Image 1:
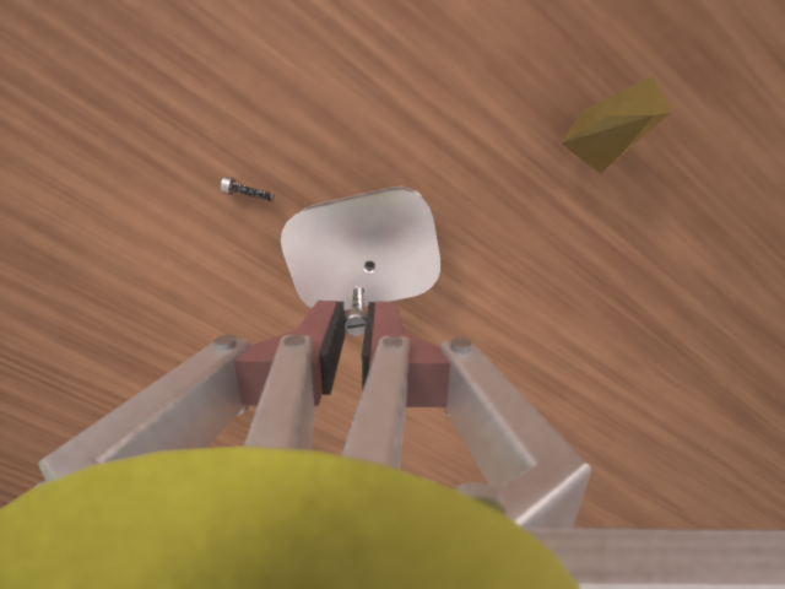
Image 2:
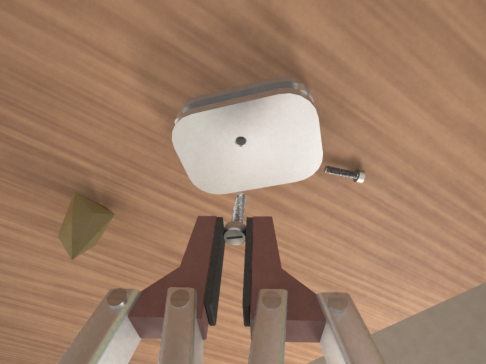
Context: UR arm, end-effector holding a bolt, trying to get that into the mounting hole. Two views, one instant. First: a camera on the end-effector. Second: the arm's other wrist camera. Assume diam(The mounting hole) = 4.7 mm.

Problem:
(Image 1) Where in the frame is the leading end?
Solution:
(359, 290)

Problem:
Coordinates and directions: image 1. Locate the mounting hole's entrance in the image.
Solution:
(369, 266)

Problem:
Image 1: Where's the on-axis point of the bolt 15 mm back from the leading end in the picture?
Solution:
(357, 313)

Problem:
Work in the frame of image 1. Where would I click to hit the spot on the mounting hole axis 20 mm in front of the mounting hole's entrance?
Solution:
(366, 282)

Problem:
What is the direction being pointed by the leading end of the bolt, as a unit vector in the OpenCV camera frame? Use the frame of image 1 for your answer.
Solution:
[-0.04, -0.49, 0.87]

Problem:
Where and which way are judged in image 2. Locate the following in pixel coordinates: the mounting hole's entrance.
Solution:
(240, 141)

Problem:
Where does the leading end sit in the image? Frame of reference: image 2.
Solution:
(241, 196)

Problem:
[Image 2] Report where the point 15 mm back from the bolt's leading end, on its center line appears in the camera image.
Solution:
(236, 223)

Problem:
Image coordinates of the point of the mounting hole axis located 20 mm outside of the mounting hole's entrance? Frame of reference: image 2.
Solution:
(238, 168)

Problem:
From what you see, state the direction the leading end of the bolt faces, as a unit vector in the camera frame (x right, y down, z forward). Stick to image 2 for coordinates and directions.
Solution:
[0.08, -0.56, 0.83]

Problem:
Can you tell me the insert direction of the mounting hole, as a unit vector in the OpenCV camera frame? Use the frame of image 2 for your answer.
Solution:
[0.03, -0.65, 0.76]

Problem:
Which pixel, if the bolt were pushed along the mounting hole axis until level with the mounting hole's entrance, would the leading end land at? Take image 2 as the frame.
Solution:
(244, 145)

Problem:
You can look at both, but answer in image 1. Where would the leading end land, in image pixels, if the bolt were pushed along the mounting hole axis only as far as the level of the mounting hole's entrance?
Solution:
(365, 261)

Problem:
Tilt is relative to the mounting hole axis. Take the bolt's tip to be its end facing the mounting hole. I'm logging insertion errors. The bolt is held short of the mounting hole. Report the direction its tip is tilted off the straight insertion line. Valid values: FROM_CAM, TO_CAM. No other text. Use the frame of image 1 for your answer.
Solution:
TO_CAM

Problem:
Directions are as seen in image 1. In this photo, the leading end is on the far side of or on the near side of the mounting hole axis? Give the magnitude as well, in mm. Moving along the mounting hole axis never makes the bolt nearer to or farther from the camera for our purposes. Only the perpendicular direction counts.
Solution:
2 mm to the near side

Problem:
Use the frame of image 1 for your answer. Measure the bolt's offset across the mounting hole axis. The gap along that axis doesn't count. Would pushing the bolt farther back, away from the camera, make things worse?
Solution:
No

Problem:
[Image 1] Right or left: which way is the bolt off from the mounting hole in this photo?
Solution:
It's off to the left.

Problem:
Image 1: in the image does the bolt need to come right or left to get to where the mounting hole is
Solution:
right

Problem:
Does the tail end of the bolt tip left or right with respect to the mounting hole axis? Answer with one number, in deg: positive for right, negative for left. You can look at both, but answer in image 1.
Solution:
3.7

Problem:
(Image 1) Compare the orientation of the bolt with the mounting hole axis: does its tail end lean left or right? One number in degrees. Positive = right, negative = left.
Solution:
3.7
